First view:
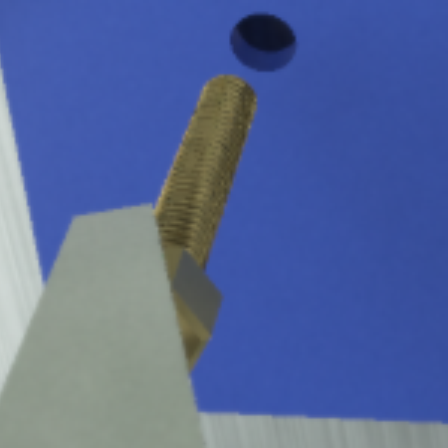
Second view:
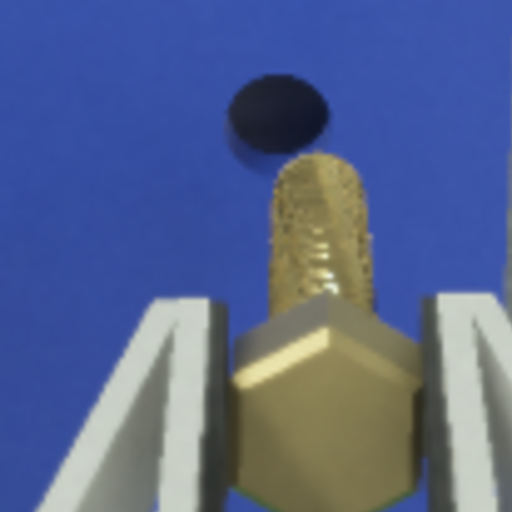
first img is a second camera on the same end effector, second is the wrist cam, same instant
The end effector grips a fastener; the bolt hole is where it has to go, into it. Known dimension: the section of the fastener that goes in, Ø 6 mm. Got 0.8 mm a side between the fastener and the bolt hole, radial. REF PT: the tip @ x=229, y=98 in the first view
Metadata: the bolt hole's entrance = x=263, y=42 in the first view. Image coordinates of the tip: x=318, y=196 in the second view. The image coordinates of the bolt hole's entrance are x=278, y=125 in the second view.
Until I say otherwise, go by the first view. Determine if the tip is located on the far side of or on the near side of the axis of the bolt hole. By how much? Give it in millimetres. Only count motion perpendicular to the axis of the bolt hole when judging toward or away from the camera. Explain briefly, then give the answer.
The first view: tip at x=229, y=98, bolt hole at x=263, y=42
The second view: tip at x=318, y=196, bolt hole at x=278, y=125
Let g be the gap along the axis, d the offset away from the first view's camera, and s the offset to the right in the first view
s ≈ -2.0 mm
In the first view it looks 6.3 mm out along the axis: 0.5 g + 0.86 d + 0.01 s = 6.3
In the second view it looks 2.7 mm across the axis (right is positive): -0.95 d - 0.32 s = 2.7
Solving: g = 16.4 mm, d = -2.2 mm
Answer: near side, 2.2 mm

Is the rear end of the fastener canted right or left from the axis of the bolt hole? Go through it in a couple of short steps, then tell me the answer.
Tip at x=229, y=98
20 mm back along its center line: x=187, y=215
If it were straight, that would be at x=197, y=216
The difference has a component of 9.9 px left
At about 11.24 px/mm, that's 9.9 / 11.24 = 0.9 mm
Its rear end leans asin(0.9 / 20) = 3° that way, so its tip points right
Answer: left

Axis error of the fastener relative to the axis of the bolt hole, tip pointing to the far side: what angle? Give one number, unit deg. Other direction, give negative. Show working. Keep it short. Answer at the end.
If it were straight, the fastener would be seen about 33° from end-on
It's seen about 34° from end-on
Its rear end leans 34 - 33 = 1° to the far side, so its tip points to the near side
Answer: -1
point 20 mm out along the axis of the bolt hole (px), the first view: x=238, y=141
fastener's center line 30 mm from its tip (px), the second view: x=324, y=388
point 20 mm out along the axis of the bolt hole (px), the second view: x=274, y=235
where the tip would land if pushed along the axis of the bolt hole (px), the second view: x=317, y=111
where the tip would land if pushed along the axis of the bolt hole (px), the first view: x=250, y=22
